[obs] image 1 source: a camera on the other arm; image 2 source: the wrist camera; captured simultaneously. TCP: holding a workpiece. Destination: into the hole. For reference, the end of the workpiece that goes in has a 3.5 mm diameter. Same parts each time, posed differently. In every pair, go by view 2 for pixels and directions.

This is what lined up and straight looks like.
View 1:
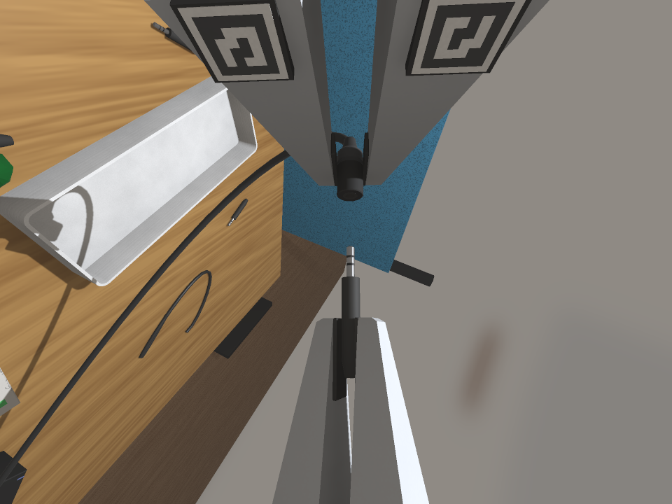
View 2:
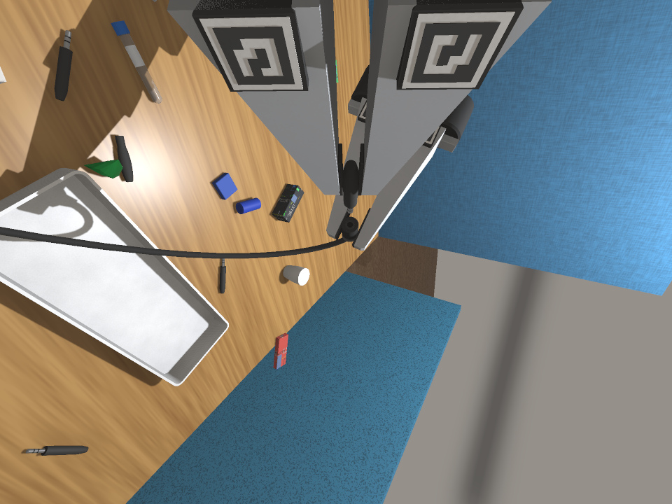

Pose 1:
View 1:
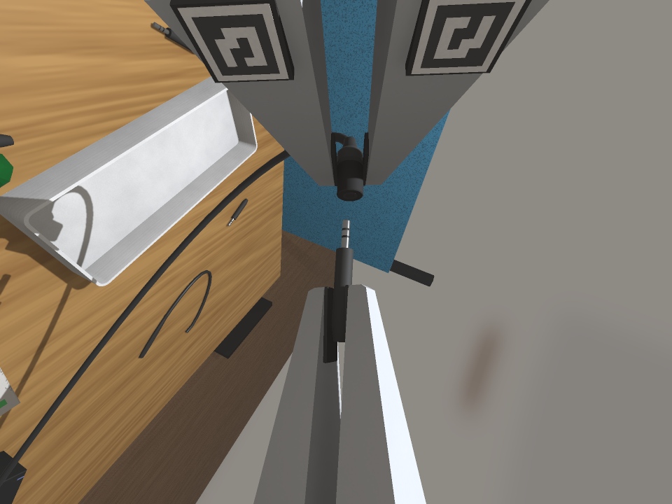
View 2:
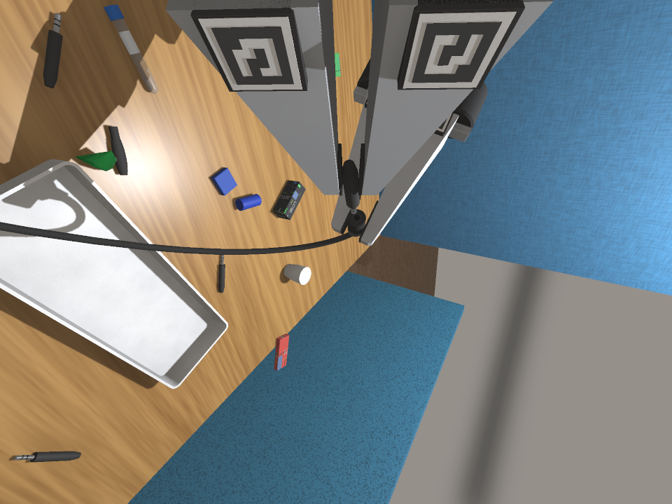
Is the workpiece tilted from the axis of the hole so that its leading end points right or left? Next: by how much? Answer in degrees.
3° right

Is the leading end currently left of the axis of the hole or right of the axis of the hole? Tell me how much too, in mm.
2.1 mm left

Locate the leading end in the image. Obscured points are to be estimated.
(353, 211)

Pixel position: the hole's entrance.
(356, 217)

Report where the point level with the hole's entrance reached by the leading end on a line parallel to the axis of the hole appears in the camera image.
(353, 218)

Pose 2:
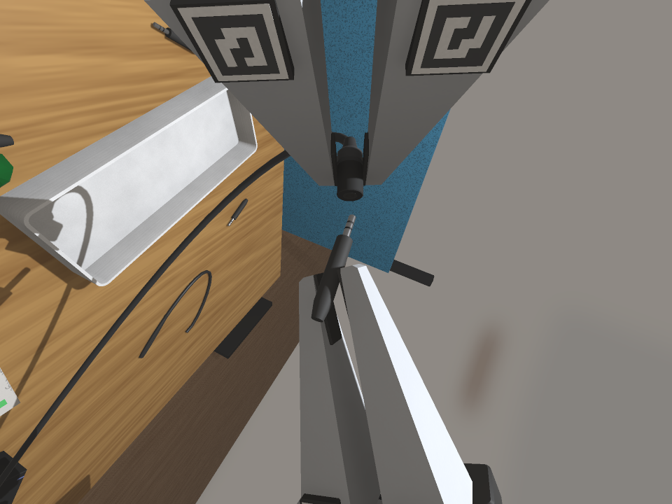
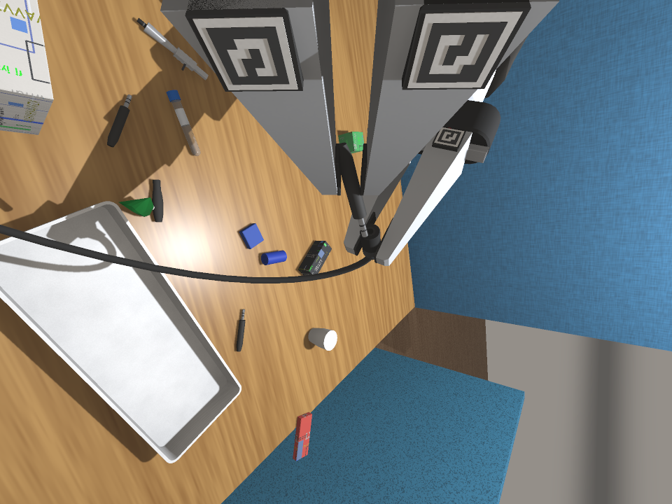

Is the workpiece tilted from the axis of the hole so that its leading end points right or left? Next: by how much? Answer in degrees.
6° right

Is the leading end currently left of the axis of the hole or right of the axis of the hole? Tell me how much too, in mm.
3.0 mm left

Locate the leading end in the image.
(365, 236)

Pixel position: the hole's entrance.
(369, 231)

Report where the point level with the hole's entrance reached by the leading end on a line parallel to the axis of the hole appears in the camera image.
(366, 242)

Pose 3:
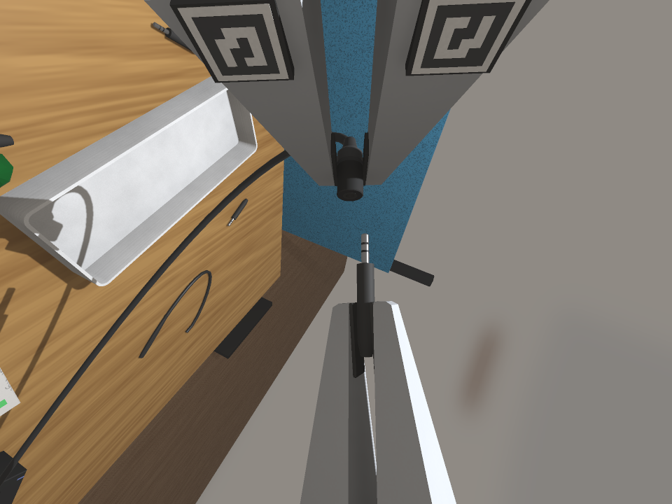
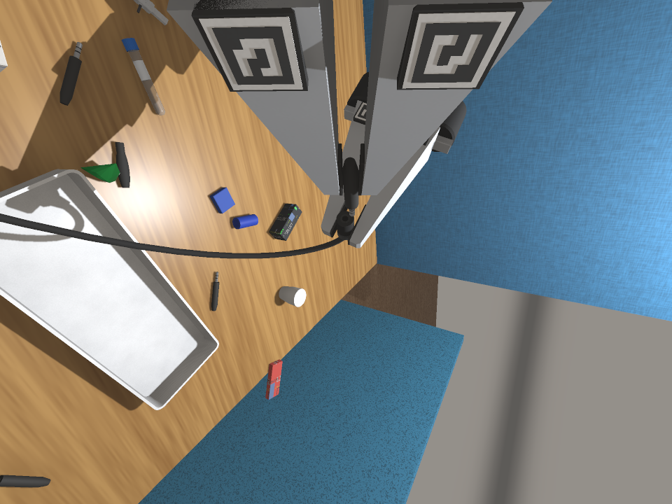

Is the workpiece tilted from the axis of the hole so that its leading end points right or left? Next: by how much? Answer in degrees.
2° right

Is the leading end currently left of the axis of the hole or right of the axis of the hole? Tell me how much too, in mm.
4.4 mm right

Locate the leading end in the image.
(352, 214)

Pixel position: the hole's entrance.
(345, 218)

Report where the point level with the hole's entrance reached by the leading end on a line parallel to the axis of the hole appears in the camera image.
(351, 226)

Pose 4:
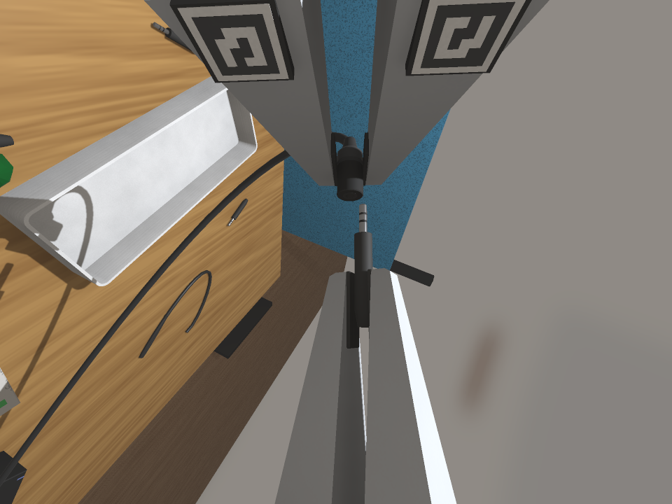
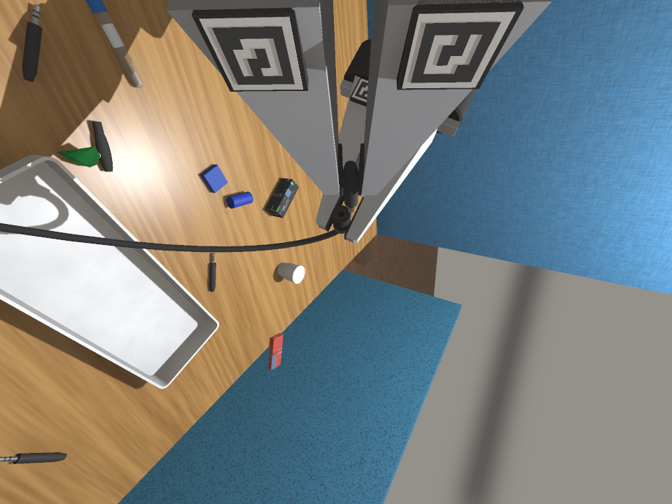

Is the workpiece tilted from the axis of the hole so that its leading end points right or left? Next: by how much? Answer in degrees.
1° right

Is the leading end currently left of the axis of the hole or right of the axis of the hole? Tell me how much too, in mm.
6.2 mm right

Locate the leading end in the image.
(351, 210)

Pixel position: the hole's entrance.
(341, 213)

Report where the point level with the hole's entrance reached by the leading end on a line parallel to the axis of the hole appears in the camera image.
(351, 214)
